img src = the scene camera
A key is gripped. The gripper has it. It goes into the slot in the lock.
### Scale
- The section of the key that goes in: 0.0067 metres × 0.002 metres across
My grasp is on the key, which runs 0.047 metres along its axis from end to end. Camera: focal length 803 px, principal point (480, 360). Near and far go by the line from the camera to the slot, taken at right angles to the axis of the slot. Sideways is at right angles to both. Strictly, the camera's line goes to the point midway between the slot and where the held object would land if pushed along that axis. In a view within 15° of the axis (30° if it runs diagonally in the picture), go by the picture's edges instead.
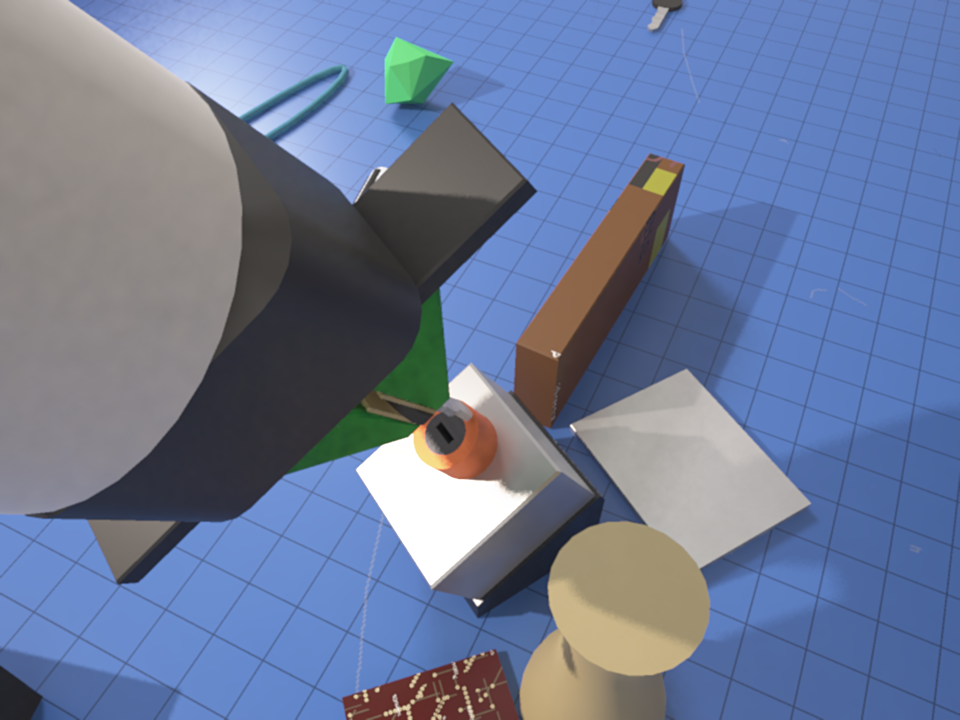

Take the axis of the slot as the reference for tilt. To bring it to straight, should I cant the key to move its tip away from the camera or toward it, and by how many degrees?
Tip toward the camera, 5.7°
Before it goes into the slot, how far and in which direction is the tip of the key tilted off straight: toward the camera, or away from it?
5.7° away from the camera
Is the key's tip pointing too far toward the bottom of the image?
No
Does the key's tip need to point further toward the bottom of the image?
Yes
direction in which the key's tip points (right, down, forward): [0.40, 0.20, 0.90]
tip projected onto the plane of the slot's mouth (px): (468, 413)
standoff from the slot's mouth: 0 mm
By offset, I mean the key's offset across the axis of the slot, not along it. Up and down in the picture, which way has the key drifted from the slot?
Up
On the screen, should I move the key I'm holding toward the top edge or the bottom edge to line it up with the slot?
bottom
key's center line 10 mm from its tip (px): (452, 407)
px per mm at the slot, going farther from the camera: 3.1
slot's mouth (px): (444, 433)
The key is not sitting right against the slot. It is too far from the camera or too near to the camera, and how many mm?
Too near to the camera, by 3 mm.
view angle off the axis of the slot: 31.4 deg
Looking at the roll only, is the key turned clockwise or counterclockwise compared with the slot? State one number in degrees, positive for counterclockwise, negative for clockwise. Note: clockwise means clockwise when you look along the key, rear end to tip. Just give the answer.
-2.1
